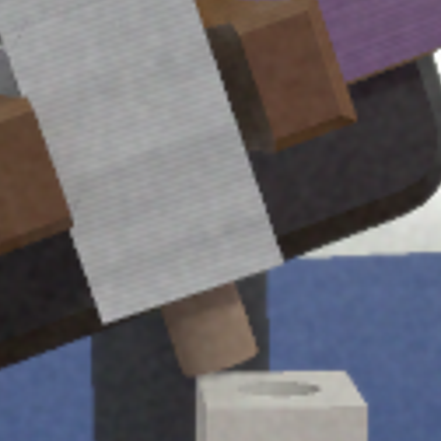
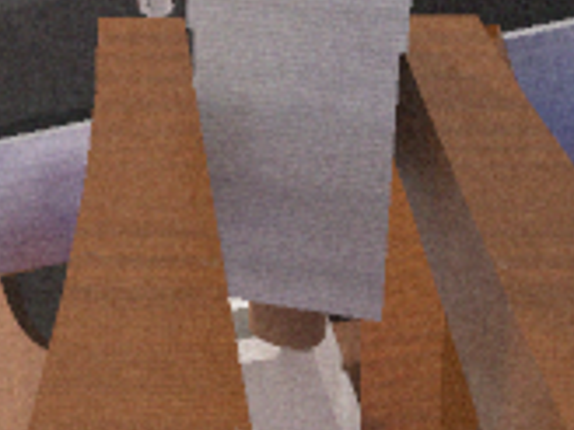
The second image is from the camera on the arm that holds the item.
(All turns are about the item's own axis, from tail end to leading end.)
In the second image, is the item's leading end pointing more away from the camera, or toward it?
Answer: away
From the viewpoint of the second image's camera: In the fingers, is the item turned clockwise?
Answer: yes
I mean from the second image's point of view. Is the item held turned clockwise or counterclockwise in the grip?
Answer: clockwise
